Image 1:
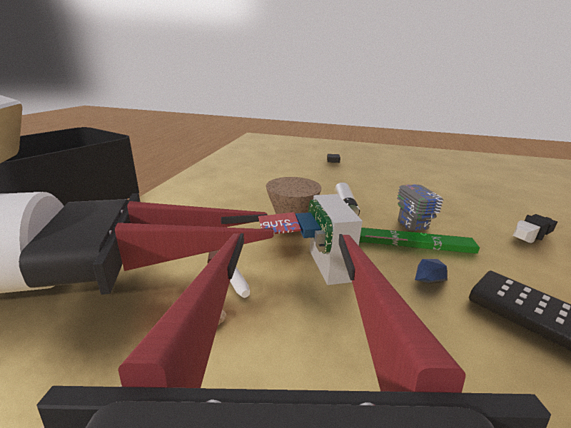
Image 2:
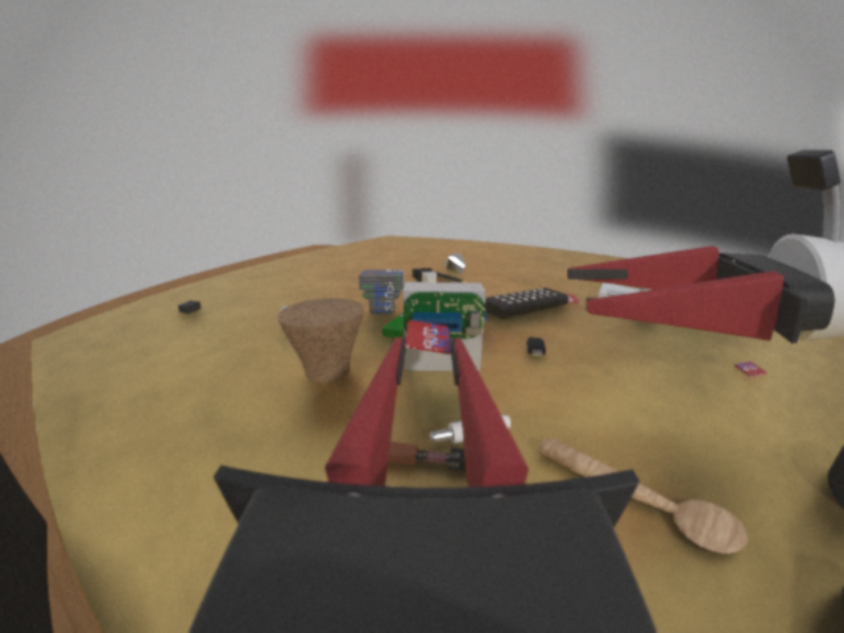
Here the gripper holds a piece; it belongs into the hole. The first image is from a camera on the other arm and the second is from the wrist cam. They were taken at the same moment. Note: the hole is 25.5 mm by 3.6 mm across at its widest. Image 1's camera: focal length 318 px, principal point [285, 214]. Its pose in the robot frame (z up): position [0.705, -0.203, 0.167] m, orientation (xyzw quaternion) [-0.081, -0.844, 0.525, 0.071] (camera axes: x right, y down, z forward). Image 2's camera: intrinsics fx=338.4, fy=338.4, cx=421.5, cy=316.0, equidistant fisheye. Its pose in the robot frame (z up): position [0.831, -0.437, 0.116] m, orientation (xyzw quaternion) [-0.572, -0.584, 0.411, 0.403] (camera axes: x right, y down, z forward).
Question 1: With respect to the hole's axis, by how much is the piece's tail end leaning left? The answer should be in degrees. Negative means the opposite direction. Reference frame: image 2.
0
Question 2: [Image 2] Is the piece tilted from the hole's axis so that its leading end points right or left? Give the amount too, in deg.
0°
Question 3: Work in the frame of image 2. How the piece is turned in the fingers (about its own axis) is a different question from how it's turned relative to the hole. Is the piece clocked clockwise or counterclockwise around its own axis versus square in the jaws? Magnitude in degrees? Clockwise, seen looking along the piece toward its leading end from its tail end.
10° clockwise
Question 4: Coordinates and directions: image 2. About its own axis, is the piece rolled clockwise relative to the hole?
yes
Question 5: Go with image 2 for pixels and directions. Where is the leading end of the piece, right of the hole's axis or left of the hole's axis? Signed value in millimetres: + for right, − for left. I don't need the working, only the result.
-5.5
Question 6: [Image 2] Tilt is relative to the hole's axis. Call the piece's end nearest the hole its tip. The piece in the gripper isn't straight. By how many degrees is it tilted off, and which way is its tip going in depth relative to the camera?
3°, tip toward the camera
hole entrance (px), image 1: [299, 225]
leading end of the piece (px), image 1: [297, 221]
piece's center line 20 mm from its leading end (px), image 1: [274, 223]
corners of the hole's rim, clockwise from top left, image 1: [295, 216], [303, 230], [303, 234], [295, 220]
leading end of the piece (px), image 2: [428, 324]
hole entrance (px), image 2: [437, 326]
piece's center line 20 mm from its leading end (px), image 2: [428, 339]
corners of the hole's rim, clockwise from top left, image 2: [416, 323], [458, 323], [457, 329], [416, 329]
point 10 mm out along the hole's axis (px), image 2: [437, 332]
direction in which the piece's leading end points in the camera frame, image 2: [0.02, -0.39, 0.92]
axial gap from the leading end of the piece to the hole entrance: 0.3 mm
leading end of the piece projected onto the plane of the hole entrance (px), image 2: [428, 324]
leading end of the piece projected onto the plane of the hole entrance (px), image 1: [297, 221]
